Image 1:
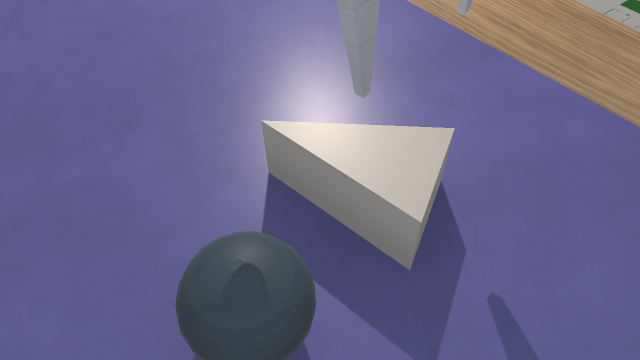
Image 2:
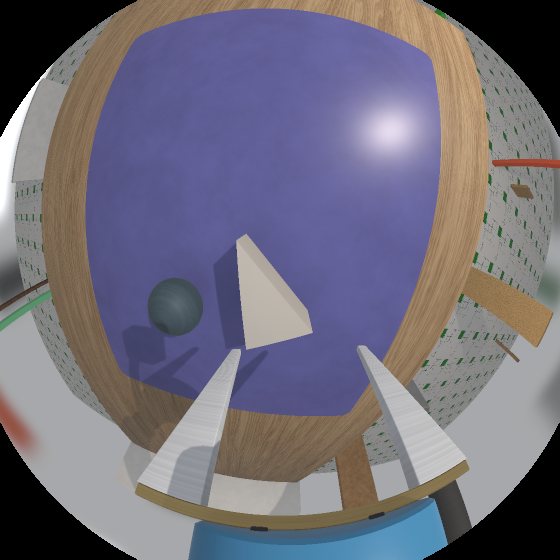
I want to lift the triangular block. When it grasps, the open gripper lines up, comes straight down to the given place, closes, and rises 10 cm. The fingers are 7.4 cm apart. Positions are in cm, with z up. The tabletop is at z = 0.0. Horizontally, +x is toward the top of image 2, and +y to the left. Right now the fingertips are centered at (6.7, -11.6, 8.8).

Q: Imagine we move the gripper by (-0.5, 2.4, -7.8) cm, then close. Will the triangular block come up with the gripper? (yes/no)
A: yes

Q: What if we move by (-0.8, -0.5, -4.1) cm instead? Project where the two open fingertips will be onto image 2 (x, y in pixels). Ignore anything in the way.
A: (257, 326) and (345, 324)

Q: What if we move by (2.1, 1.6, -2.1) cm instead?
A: (220, 306) and (330, 305)

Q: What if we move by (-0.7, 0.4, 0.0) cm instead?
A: (236, 358) and (349, 356)

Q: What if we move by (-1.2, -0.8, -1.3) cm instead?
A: (256, 352) and (358, 348)
